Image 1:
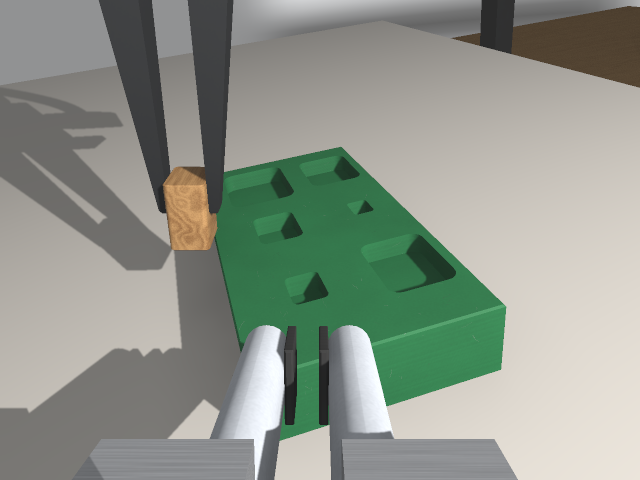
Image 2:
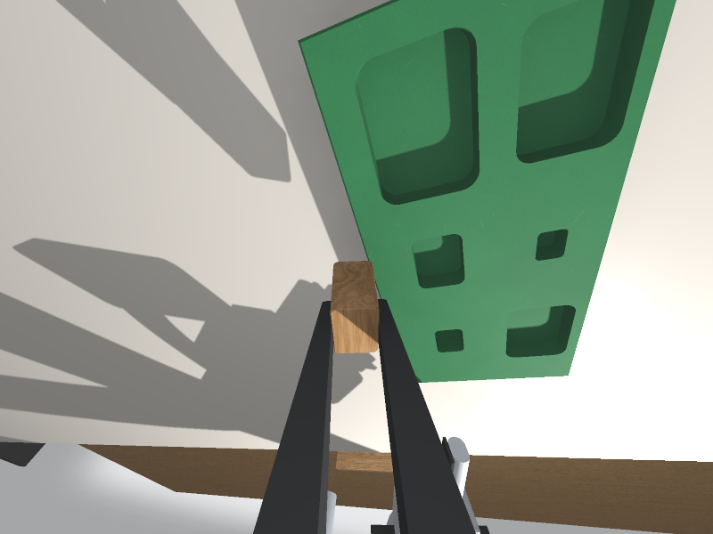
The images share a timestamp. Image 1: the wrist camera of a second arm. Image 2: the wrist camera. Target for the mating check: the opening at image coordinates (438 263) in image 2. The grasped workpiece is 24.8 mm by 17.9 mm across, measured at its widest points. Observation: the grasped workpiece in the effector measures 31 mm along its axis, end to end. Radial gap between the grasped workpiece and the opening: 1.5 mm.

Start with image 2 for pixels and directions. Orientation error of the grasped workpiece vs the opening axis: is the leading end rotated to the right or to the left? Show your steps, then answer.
Leading end at [353, 282]
30 mm back along its center line: [355, 329]
If it were straight, that would be at [345, 332]
The difference has a component of 10.6 px to the right
At about 2.54 px/mm, that's 10.6 / 2.54 = 4.2 mm
Its tail end leans asin(4.2 / 30) = 8° that way, so its leading end points to the left
So: left
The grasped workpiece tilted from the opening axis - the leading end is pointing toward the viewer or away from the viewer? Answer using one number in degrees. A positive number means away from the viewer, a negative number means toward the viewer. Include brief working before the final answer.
Leading end at [353, 282]
30 mm back along its center line: [355, 329]
If it were straight, that would be at [345, 332]
The difference has a component of 2.2 px toward the viewer
At about 1.71 px/mm, that's 2.2 / 1.71 = 1.3 mm
Its tail end leans asin(1.3 / 30) = 2° that way, so its leading end points away from the viewer
So: 2
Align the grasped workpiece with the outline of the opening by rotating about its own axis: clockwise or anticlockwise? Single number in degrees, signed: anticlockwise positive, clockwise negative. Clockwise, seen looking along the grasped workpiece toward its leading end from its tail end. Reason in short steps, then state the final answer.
Across its leading end, its midline runs from [334, 283] to [372, 282]
Matched to the opening, that would run from [335, 287] to [371, 278]
So it's rolled about 15° clockwise
So: 15
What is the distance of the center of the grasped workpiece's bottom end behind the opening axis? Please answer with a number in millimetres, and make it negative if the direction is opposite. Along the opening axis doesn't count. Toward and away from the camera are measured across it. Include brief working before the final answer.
Image 2: leading end at [353, 282], opening at [438, 263]
Image 1: leading end at [195, 238], opening at [277, 227]
Let g be the gap along the axis, d the offset away from image 2's camera, and s the offset to the right in image 2
s ≈ -38.7 mm
In image 2 it looks 1.1 mm out along the axis: 0.61 g + 0.77 d + 0.19 s = 1.1
In image 1 it looks 1.6 mm out along the axis: 0.88 g - 0.47 d - 0.03 s = 1.6
Solving: g = 4.5 mm, d = 7.4 mm
So: 7.4
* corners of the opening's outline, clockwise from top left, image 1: [251, 220], [291, 210], [304, 234], [261, 245]
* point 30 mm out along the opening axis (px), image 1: [266, 170]
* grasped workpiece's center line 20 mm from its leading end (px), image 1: [191, 199]
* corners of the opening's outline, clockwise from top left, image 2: [410, 241], [461, 232], [465, 283], [419, 289]
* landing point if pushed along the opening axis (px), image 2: [354, 276]
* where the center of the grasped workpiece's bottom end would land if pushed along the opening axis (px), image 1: [197, 246]
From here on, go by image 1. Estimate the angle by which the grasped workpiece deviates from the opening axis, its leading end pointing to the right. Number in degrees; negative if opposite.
-8
